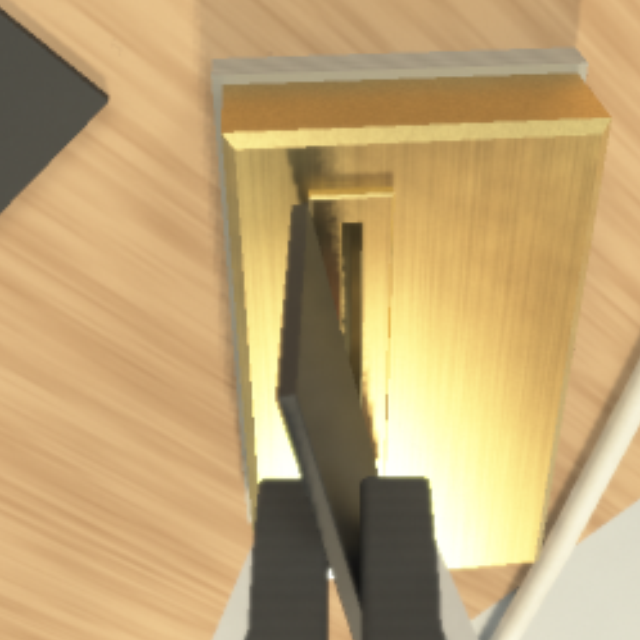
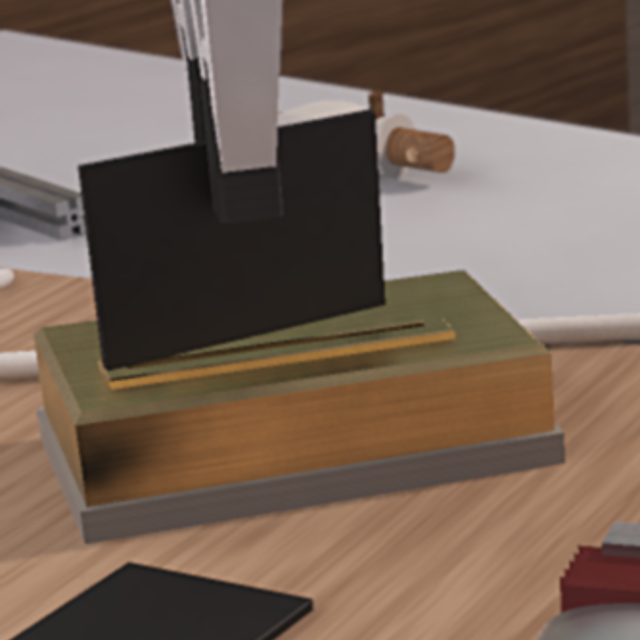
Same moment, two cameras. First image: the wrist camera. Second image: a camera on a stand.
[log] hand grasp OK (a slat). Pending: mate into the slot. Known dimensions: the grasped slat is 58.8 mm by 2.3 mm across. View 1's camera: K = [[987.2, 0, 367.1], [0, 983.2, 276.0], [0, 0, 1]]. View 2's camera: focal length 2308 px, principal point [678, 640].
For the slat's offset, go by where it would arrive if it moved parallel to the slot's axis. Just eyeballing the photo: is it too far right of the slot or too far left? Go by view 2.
It's too far left.
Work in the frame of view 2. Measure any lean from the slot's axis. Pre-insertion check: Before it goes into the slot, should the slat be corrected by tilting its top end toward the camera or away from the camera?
Its top end should be tilted 5° away from the camera.
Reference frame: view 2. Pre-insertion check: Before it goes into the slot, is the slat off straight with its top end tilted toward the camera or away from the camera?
Its top end is tilted 5° toward the camera.
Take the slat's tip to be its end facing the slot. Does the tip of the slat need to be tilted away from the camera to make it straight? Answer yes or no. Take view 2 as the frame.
no
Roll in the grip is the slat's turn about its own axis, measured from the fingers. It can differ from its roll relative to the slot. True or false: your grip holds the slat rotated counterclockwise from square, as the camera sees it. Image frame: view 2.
True
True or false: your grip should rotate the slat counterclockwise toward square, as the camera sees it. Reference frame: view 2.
False
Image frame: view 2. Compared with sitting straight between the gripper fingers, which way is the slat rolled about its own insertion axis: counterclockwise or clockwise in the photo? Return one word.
counterclockwise
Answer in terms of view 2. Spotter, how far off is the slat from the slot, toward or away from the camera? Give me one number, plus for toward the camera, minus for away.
+2.7 mm
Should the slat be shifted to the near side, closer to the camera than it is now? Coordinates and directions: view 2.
No
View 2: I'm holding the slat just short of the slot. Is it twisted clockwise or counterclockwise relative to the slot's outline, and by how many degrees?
Counterclockwise, 12 degrees.
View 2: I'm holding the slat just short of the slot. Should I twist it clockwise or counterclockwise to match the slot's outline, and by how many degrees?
Clockwise, 12 degrees.
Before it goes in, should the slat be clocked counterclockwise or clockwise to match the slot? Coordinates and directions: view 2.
clockwise
